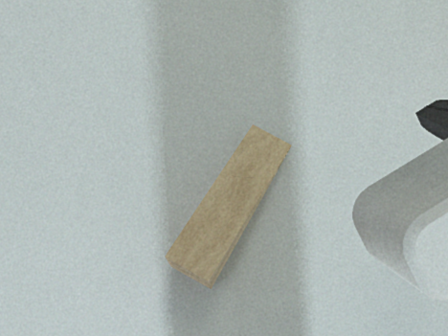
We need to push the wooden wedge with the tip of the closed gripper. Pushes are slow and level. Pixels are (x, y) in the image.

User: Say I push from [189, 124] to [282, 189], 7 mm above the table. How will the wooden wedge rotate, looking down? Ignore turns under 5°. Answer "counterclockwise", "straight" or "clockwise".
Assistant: clockwise
